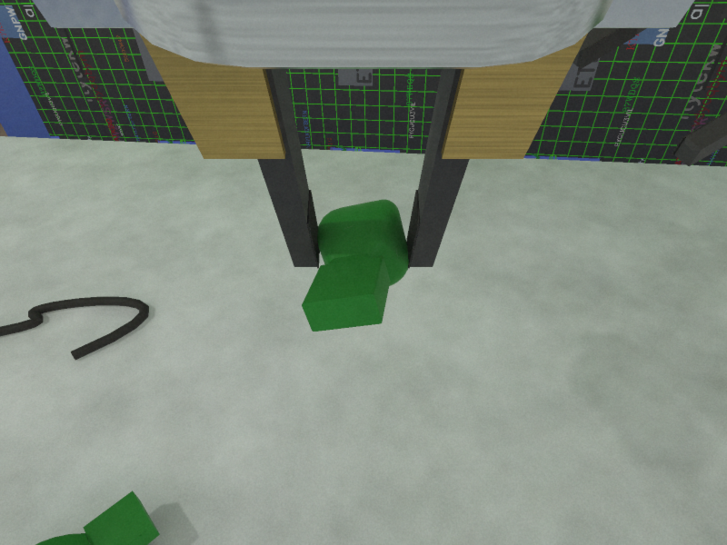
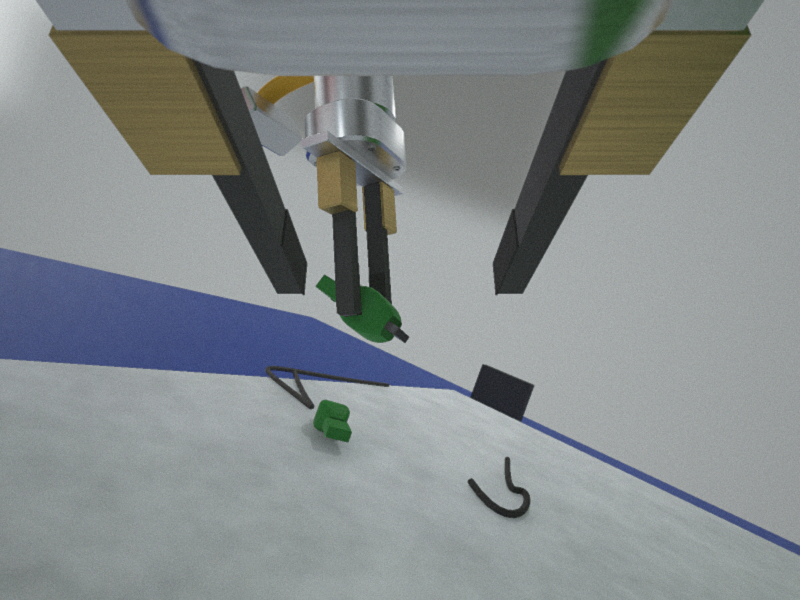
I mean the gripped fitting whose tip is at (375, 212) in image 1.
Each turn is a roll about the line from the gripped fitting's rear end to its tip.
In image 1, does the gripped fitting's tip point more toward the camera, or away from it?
away

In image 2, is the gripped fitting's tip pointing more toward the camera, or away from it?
toward

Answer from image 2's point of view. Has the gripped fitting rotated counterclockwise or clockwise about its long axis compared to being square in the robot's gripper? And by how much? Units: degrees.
15° clockwise
